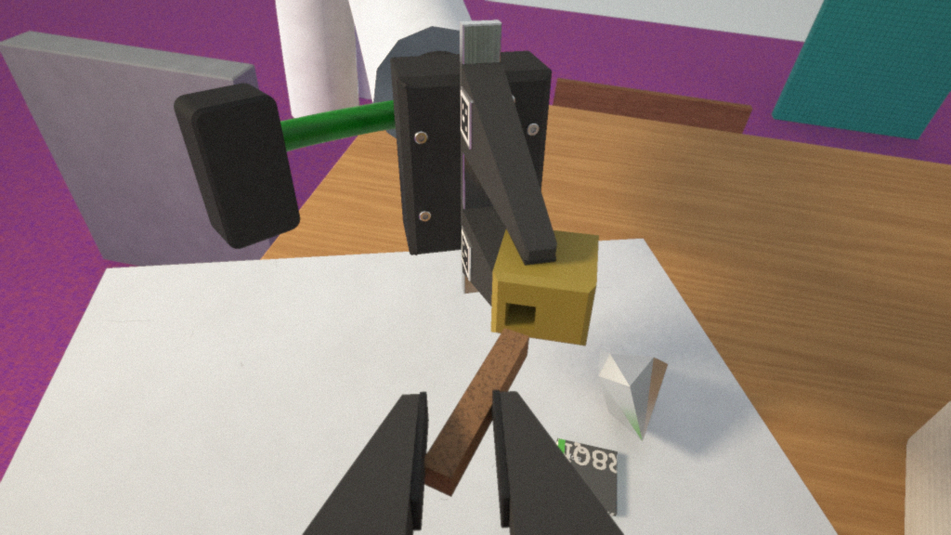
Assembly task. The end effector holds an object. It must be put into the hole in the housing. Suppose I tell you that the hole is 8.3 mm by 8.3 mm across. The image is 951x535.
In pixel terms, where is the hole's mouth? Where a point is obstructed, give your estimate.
x=520, y=316

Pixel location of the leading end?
x=515, y=341

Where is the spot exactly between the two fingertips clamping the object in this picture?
x=460, y=404

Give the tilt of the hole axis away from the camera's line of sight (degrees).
41 degrees

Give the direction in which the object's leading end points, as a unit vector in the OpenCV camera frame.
[0.43, -0.55, 0.72]

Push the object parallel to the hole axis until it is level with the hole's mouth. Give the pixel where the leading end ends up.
x=519, y=327

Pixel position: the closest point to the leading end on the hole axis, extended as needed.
x=516, y=331

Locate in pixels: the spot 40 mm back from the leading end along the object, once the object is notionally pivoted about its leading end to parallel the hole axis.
x=488, y=468

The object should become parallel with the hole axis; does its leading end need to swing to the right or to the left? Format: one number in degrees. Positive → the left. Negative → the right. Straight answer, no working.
13

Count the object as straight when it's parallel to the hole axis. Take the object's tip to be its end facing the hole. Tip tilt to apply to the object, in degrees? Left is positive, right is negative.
+13°

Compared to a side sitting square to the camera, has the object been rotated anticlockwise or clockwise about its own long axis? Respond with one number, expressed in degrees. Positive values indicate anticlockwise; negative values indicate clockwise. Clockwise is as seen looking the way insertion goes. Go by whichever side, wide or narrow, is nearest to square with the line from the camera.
17

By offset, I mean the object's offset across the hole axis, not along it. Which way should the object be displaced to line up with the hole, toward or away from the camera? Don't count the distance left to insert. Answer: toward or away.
toward

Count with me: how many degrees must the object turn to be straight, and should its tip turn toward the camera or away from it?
3 degrees, away from the camera.

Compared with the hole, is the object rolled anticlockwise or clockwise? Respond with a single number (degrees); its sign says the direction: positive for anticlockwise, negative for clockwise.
-1
